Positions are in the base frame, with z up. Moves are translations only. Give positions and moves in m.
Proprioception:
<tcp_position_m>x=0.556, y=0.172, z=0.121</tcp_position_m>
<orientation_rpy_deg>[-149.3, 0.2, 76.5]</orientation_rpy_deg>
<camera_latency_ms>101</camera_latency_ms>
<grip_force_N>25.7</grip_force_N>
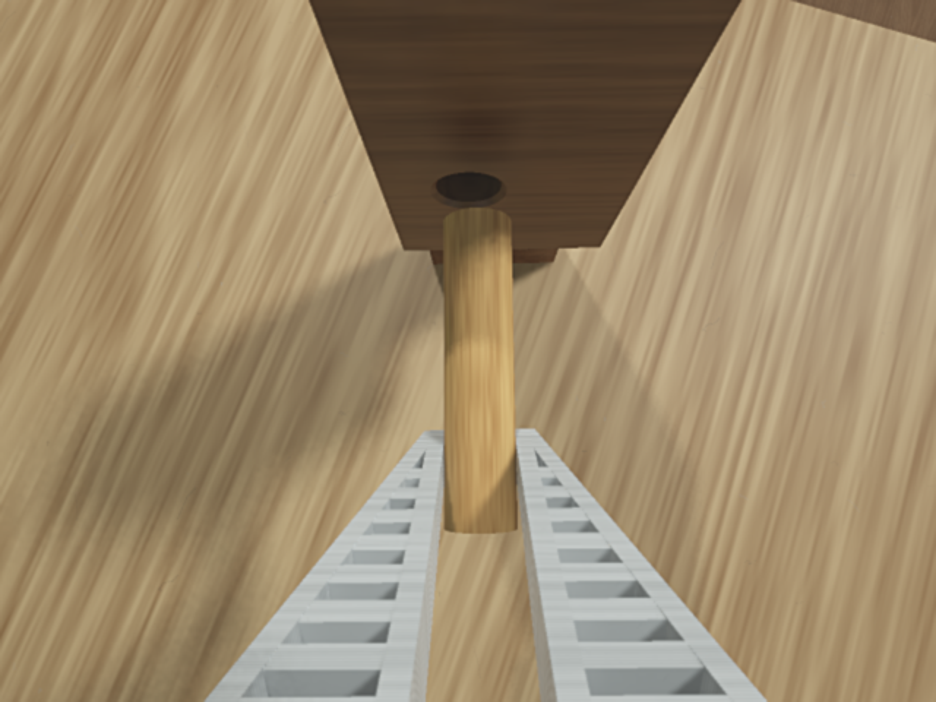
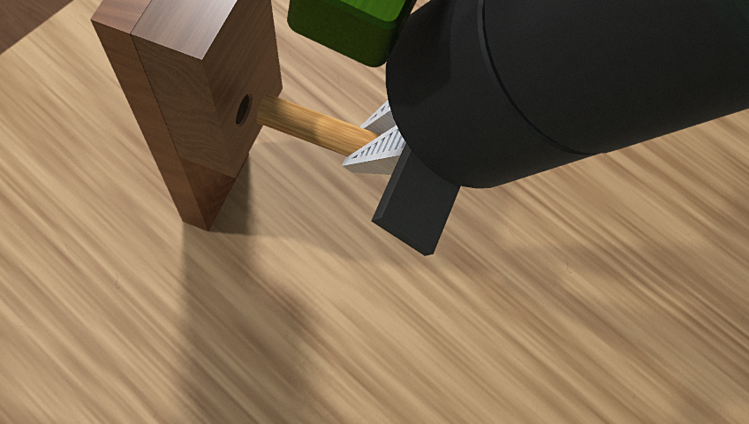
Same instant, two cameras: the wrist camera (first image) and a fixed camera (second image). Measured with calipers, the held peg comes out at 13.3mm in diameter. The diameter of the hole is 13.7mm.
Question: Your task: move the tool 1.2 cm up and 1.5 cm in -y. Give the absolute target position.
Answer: x=0.556, y=0.157, z=0.133
